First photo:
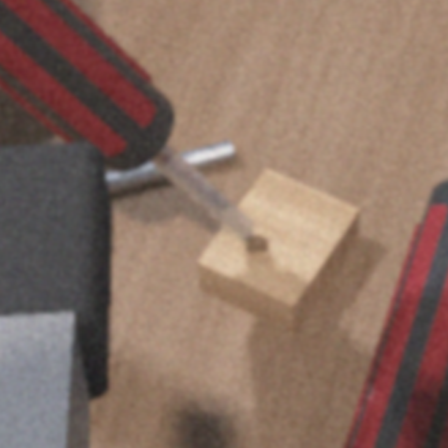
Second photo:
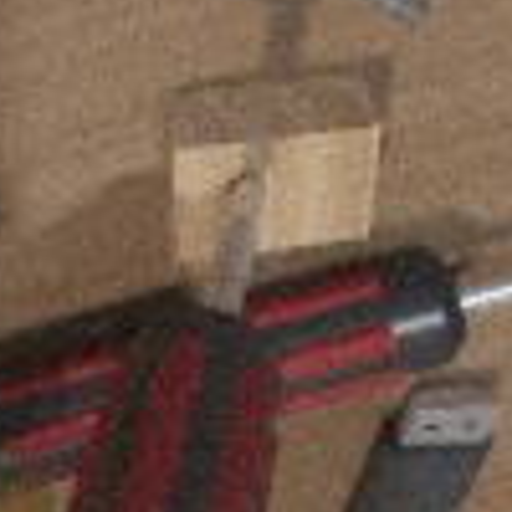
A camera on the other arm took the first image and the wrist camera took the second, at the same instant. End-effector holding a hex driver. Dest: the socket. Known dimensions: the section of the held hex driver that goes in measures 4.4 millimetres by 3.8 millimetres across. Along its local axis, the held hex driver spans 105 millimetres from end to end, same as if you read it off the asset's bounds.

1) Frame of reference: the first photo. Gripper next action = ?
Tilt the hex driver's back end 26° right and 5° away from the camera, pivoting on its tip. Move the hex driver 2.1 mm right and 1.4 mm towards the camera. Then push it straight in.
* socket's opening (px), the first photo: (257, 245)
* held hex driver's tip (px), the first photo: (245, 229)
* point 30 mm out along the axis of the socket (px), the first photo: (250, 142)
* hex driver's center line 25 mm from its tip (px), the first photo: (175, 168)
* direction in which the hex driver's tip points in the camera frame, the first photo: [0.46, 0.49, 0.74]
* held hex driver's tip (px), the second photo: (251, 190)
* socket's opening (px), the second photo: (245, 186)
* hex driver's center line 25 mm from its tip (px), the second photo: (222, 300)
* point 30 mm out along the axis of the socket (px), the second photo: (299, 383)
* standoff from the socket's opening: 3.1 mm
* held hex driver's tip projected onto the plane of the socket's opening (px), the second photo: (245, 172)
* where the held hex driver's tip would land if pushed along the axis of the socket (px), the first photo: (246, 239)

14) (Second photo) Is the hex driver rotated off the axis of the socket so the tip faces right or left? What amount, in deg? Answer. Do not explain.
14° right
